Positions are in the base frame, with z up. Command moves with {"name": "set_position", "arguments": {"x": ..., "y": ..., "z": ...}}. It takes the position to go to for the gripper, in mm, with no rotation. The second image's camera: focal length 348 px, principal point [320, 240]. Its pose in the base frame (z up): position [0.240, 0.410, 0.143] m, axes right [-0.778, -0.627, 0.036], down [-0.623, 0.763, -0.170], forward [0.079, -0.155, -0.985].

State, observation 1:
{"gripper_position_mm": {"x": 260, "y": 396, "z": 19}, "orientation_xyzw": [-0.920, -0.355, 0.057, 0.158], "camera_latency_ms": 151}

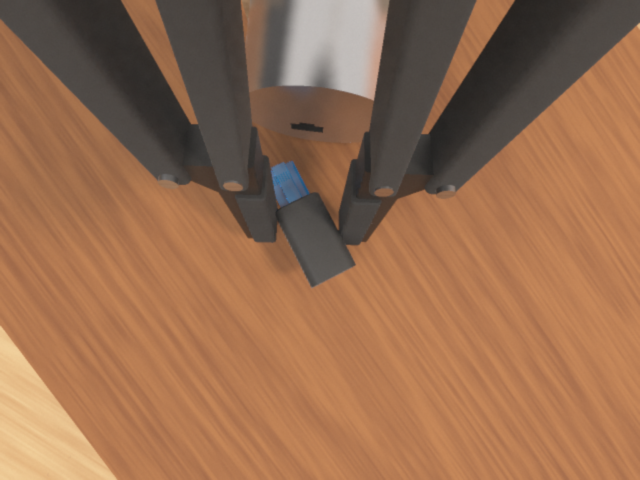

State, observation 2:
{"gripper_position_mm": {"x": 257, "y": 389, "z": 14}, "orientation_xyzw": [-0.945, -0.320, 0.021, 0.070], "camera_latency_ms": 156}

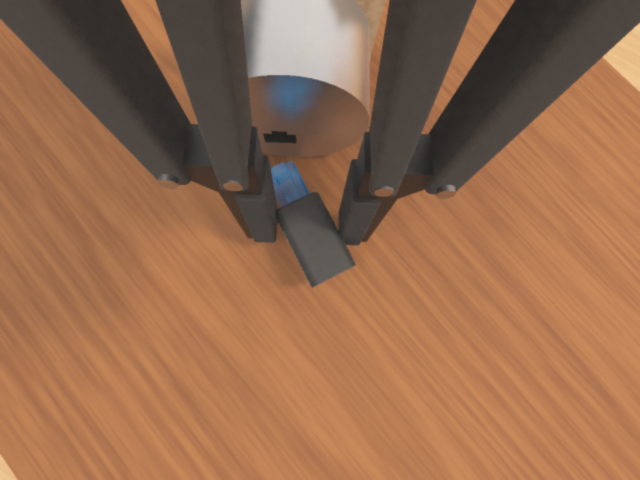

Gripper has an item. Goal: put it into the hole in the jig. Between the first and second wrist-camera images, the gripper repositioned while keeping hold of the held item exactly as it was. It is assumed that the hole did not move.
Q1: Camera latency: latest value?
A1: 156 ms

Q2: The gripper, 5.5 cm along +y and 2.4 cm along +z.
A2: {"name": "set_position", "arguments": {"x": 257, "y": 444, "z": 38}}

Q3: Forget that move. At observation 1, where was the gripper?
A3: {"x": 260, "y": 396, "z": 19}
